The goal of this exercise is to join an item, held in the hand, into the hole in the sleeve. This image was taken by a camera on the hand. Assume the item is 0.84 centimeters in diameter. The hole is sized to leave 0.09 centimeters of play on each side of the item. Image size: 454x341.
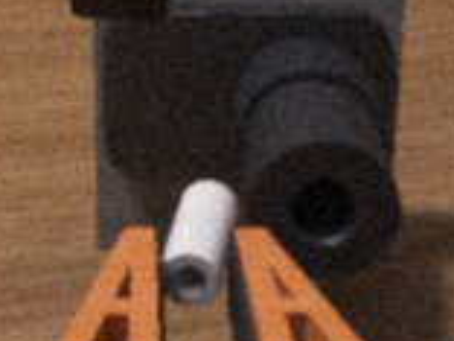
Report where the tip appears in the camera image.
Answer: (209, 207)
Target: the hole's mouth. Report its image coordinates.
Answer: (324, 212)
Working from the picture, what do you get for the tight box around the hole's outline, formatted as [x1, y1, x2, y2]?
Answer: [291, 182, 356, 240]
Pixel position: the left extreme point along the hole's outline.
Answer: (291, 213)
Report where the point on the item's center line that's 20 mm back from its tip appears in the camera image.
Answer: (189, 279)
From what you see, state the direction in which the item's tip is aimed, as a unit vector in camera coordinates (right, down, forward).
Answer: [0.19, -0.29, 0.94]
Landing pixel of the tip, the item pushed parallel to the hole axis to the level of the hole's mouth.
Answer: (211, 174)
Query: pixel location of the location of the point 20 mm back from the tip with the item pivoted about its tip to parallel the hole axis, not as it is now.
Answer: (206, 276)
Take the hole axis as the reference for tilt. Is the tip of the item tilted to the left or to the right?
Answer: The tip is tilted to the right.
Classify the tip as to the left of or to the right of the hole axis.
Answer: Left
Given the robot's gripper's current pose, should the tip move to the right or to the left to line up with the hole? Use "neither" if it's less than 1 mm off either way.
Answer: Right
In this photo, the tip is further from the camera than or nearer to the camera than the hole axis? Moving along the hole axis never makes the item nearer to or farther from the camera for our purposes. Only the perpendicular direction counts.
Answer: Nearer
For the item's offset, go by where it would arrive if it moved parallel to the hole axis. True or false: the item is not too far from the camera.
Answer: True
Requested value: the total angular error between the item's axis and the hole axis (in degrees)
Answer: 7°
